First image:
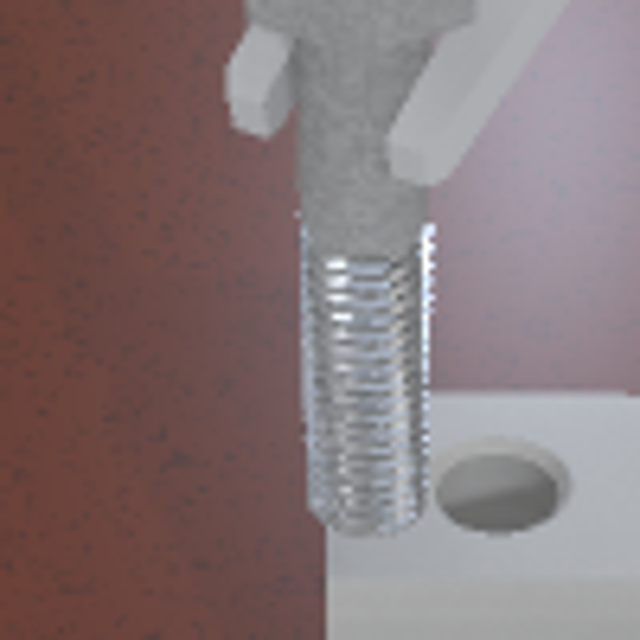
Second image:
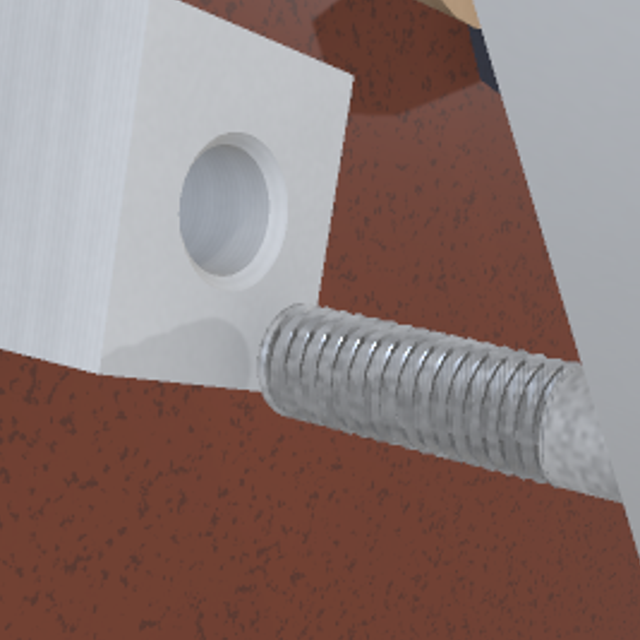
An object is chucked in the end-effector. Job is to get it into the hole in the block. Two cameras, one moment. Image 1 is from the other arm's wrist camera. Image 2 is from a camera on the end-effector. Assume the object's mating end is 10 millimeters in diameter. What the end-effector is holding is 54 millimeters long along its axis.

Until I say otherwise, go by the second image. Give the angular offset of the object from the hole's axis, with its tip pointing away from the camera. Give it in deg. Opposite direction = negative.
0

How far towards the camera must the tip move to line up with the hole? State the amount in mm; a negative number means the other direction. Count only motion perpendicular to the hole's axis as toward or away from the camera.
6

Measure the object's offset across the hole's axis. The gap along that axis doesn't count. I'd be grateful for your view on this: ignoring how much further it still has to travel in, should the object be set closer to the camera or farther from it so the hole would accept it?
closer

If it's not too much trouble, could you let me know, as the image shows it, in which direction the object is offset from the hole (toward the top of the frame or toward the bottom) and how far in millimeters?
Toward the bottom of the frame, 11 mm

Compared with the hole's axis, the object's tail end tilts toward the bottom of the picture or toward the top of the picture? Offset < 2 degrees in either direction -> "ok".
ok

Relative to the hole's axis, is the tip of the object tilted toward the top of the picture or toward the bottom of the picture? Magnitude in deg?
0 degrees
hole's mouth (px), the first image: [497, 483]
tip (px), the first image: [367, 500]
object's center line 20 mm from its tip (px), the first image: [365, 302]
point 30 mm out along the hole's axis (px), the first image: [507, 182]
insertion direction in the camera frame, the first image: [0.00, 0.69, 0.72]
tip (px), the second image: [293, 359]
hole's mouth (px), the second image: [235, 213]
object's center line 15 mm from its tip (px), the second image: [439, 394]
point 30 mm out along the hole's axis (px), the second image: [551, 275]
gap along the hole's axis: 3 mm
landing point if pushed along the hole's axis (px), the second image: [264, 352]
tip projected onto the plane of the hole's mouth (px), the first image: [368, 530]

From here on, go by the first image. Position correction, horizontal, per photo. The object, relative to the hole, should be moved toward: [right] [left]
Right
